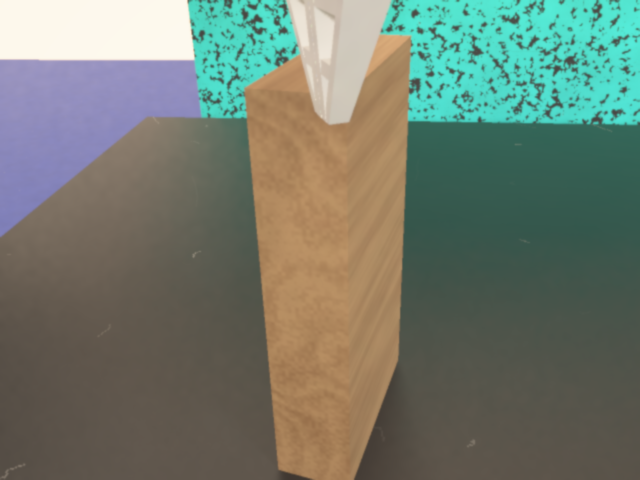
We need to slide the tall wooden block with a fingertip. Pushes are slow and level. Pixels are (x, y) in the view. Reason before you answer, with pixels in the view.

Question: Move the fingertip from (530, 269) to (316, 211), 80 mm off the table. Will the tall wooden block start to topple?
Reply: Center of mass: (342, 261)
The push is 80 mm up, and the edge of the base is 15 mm past the center of mass.
Tipping takes table friction over about 0.2, and most tables have more.
Answer: Yes.
